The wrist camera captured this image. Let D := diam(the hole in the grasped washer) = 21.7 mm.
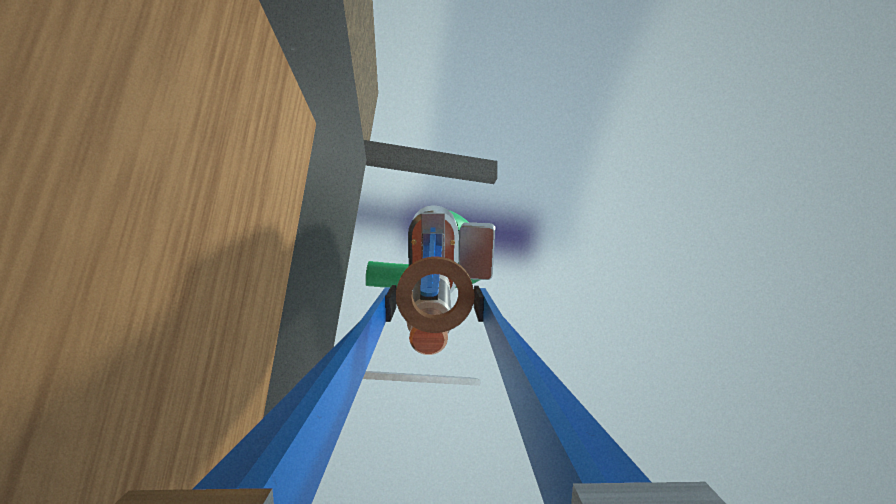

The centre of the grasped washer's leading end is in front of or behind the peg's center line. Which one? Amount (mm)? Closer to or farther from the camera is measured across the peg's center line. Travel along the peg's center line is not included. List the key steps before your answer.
Leading end at [435, 293], peg at [428, 340]
Gap along the axis ≈ 12.0 mm
Pushed straight on, it lands at [435, 284]
Its miss has a component of 56.4 px toward the viewer
Scale that way ≈ 1.73 px/mm
Offset = 56.4 / 1.73 = 32.6 mm
=> In front, 32.6 mm
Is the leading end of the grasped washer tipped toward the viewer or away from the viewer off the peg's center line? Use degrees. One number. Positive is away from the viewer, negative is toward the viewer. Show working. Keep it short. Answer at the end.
Leading end at [435, 293]
10 mm back along its center line: [435, 301]
If it were straight, that would be at [435, 302]
The difference has a component of 1.2 px toward the viewer
At about 2.08 px/mm, that's 1.2 / 2.08 = 0.6 mm
Its rear end leans asin(0.6 / 10) = 3° that way, so its leading end points away from the viewer
=> 3
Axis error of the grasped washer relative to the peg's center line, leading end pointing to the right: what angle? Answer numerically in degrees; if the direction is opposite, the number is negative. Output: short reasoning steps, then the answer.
Leading end at [435, 293]
10 mm back along its center line: [435, 301]
If it were straight, that would be at [435, 302]
The difference has a component of 0.1 px to the right
At about 2.26 px/mm, that's 0.1 / 2.26 = 0.0 mm
Its rear end leans asin(0.0 / 10) = 0° that way
=> 0
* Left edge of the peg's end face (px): [412, 339]
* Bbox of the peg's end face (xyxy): [412, 326, 444, 353]
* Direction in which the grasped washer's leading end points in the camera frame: [-0.04, -0.21, 0.98]
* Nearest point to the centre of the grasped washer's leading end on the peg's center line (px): [427, 353]
